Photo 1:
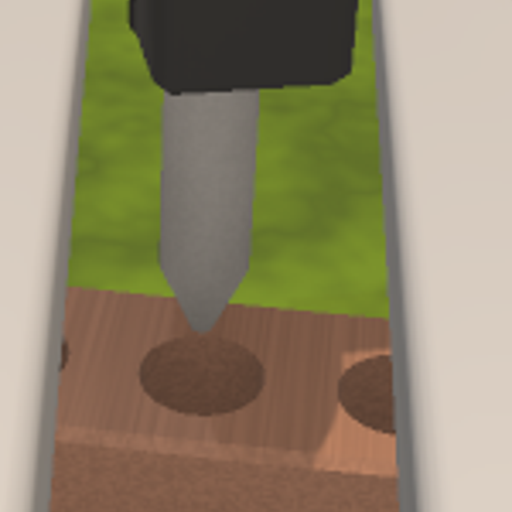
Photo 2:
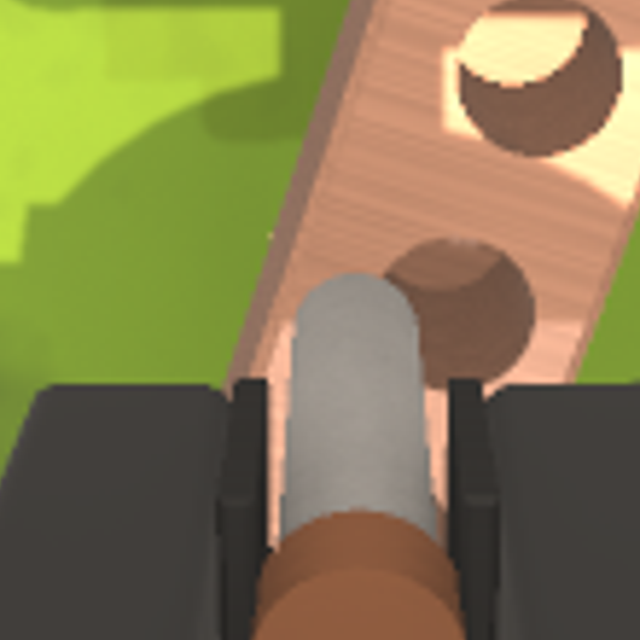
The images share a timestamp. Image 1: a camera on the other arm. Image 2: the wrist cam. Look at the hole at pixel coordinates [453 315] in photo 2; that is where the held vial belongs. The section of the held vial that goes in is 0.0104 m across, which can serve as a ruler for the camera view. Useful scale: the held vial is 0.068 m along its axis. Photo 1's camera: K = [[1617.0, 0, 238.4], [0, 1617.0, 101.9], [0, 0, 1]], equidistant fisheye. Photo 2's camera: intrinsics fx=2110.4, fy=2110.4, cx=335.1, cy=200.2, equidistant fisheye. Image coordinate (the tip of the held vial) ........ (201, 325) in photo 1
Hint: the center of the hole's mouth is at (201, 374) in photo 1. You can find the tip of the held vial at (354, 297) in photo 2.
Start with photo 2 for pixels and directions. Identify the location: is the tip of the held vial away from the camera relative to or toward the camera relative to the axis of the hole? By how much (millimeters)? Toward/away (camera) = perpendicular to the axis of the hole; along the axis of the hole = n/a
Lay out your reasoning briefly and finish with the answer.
Photo 2: tip at (354, 297), hole at (453, 315)
Photo 1: tip at (201, 325), hole at (201, 374)
Let g be the gap along the axis, d the offset away from photo 2's camera, and s the offset to the right in photo 2
s ≈ -8.5 mm
In photo 2 it looks -2.7 mm out along the axis: 0.32 g + 0.95 d + 0.07 s = -2.7
In photo 1 it looks 5.7 mm out along the axis: 0.77 g - 0.19 d - 0.61 s = 5.7
Solving: g = 0.1 mm, d = -2.3 mm
So: 2.3 mm toward

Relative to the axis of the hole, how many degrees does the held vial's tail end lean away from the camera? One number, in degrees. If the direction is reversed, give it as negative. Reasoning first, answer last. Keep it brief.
If it were straight, the held vial would be seen about 18° from end-on
It's seen about 18° from end-on
Its tail end leans 18 - 18 = 0°
So: 0
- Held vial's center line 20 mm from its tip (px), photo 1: (207, 184)
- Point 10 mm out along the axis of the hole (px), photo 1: (205, 304)
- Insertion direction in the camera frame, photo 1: [-0.05, 0.87, 0.50]
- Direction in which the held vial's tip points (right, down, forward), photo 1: [-0.05, 0.86, 0.50]
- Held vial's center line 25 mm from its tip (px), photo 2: (356, 400)
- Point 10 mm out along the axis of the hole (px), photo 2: (459, 353)
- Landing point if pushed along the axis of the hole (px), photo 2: (354, 297)
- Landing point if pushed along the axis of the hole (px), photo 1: (201, 326)

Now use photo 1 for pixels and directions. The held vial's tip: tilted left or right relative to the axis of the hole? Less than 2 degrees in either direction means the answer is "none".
none

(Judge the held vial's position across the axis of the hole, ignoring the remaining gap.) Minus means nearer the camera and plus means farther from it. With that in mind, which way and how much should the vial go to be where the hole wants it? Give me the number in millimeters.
-8.8 mm
